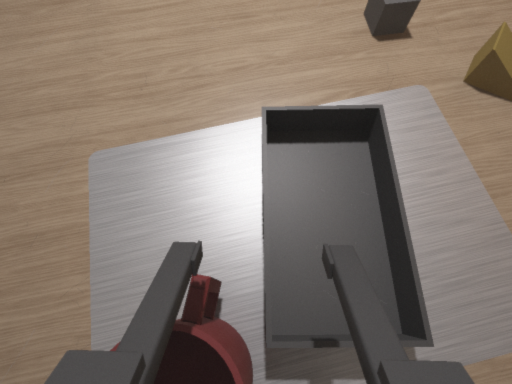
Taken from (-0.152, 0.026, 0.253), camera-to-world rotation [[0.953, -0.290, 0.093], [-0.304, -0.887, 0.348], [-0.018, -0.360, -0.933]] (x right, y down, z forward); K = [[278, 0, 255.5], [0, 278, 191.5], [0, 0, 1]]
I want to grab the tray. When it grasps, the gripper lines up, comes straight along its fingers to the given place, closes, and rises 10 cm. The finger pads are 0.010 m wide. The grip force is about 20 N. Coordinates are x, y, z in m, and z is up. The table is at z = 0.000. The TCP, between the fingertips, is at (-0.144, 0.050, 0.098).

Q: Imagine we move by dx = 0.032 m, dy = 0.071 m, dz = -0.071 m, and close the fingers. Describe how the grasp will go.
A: It's held firmly, and lifts cleanly.

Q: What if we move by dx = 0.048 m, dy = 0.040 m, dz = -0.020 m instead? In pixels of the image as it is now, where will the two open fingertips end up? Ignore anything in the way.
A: (262, 176) and (359, 177)

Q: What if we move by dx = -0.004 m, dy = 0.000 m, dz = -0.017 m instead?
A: (202, 254) and (310, 257)

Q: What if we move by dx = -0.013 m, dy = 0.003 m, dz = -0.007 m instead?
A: (181, 251) and (295, 254)

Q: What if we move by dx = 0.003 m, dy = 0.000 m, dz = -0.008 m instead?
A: (210, 249) and (324, 251)

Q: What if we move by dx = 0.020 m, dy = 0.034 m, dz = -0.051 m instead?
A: (229, 210) and (315, 211)

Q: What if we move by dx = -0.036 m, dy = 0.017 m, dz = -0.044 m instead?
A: (160, 251) and (252, 253)

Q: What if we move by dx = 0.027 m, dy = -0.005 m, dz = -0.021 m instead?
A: (252, 247) and (358, 249)

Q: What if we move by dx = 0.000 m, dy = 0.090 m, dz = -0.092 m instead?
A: (199, 176) and (267, 177)
